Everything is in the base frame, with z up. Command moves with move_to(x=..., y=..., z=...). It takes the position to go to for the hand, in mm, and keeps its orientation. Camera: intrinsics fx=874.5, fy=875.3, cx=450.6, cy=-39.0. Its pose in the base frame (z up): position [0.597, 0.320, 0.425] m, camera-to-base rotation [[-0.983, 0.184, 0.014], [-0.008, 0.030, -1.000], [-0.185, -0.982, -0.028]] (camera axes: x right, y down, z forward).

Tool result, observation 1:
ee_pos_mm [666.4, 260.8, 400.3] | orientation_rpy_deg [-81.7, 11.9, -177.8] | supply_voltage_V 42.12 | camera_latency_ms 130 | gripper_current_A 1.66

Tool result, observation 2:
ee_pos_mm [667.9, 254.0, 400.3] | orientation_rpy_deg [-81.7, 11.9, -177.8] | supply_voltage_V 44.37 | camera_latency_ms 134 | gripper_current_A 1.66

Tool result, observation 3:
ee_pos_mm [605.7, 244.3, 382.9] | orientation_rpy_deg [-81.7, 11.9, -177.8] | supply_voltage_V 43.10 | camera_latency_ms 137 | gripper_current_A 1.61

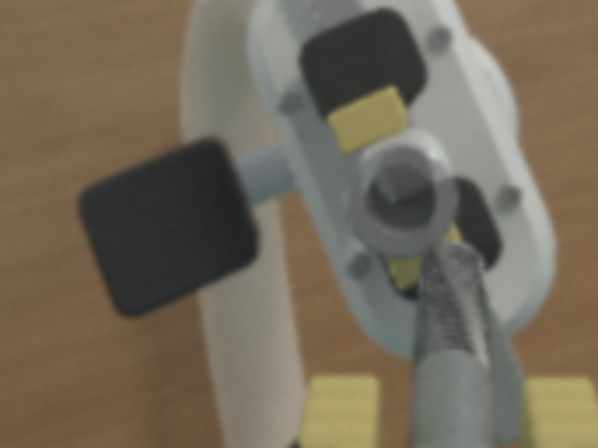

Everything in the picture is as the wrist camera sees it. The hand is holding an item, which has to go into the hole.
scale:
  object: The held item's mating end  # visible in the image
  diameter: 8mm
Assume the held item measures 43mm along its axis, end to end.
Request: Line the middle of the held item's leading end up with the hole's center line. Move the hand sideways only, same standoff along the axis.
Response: move_to(x=610.2, y=243.4, z=391.7)
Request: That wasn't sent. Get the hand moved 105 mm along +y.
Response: move_to(x=605.7, y=349.3, z=382.9)
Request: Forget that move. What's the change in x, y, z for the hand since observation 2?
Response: [-62.2, -9.7, -17.4]
